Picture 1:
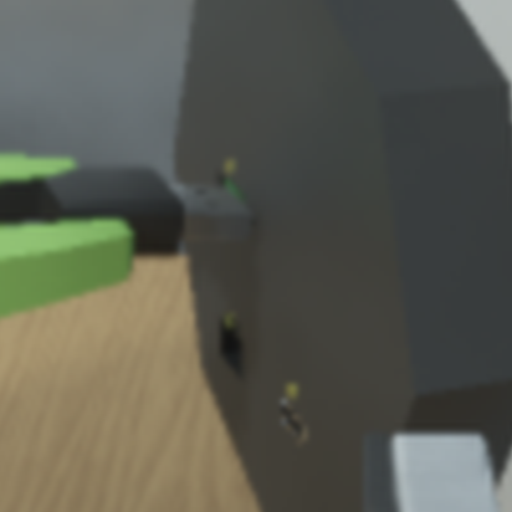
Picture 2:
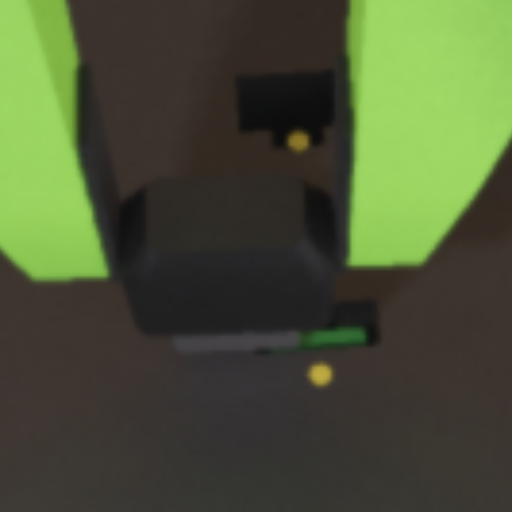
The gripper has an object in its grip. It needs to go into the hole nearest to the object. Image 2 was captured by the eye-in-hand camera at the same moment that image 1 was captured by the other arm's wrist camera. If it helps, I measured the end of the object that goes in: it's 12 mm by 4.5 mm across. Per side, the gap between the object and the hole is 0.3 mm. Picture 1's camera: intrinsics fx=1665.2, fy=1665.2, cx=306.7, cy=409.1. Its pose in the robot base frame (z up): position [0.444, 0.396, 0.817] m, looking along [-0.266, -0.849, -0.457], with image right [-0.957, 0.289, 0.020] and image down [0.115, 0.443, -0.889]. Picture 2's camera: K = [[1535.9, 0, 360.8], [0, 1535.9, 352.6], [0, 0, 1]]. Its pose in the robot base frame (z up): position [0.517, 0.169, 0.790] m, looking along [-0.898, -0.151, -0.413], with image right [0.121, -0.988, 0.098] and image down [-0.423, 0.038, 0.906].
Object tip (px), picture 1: [239, 213]
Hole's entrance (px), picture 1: [231, 198]
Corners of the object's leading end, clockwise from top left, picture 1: [228, 186], [254, 213], [250, 241], [224, 212]
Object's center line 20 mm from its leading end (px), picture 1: [116, 210]
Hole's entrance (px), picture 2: [315, 326]
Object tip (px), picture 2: [236, 328]
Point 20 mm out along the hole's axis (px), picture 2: [316, 227]
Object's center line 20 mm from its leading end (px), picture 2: [229, 257]
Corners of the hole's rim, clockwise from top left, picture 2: [250, 307], [376, 298], [381, 344], [254, 354]
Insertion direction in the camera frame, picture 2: [-0.03, 0.42, 0.91]
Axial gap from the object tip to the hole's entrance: 1.5 mm
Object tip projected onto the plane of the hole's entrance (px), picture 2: [237, 335]
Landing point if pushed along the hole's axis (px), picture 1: [248, 212]

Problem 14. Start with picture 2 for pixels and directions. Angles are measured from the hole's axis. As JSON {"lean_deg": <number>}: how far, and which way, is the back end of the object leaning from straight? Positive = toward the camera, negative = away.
{"lean_deg": 8}

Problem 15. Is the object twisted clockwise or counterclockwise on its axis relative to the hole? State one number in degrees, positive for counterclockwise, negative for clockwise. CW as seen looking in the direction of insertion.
-2

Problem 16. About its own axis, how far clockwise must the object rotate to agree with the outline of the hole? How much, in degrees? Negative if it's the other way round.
-2

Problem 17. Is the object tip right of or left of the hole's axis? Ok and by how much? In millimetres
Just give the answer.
Left, 7.8 mm

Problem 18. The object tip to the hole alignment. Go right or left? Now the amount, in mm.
Right, 7.8 mm

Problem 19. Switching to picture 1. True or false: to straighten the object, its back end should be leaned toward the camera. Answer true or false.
false

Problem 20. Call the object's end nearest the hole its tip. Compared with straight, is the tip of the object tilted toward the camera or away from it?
The tip is tilted 3° away from the camera.
